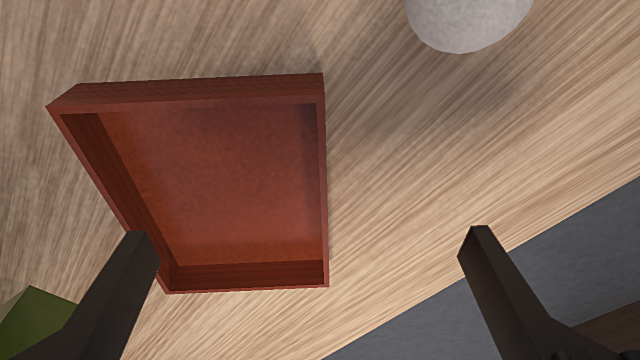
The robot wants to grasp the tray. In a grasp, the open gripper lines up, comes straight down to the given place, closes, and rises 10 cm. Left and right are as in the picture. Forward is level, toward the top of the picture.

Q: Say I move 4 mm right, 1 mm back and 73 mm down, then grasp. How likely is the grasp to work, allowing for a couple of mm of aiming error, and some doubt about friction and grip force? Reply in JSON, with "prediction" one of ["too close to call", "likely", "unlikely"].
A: {"prediction": "too close to call"}

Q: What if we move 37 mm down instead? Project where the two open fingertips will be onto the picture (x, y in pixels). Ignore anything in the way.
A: (190, 169) and (427, 167)
